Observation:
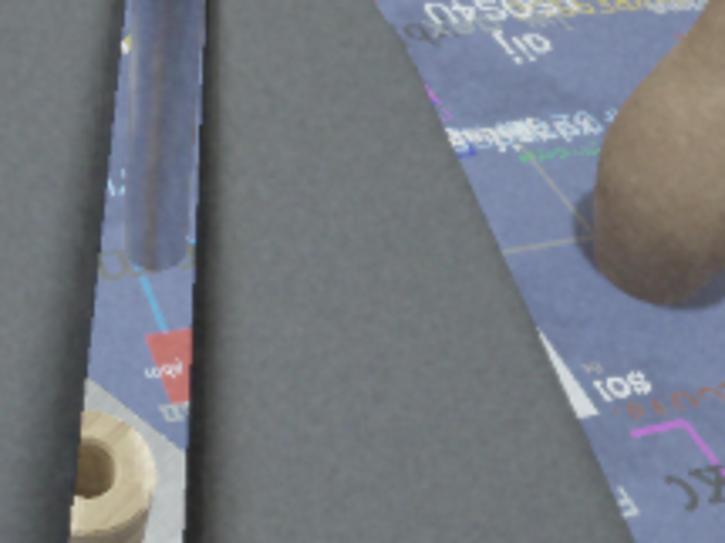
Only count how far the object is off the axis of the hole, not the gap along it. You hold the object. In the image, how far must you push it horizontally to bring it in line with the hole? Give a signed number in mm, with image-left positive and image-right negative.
+3.0 mm
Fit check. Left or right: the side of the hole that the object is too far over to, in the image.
Right
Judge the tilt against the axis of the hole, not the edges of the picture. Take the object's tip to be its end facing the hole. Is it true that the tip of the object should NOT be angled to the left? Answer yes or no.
no
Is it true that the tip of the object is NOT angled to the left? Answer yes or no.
yes
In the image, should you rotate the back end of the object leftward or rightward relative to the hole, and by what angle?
Rightward, 5°
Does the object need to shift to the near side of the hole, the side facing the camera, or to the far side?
near
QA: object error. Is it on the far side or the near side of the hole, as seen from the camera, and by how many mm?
Far side, 0.7 mm
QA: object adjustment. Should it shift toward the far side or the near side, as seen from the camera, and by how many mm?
Near side, 0.7 mm
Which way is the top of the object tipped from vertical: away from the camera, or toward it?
toward
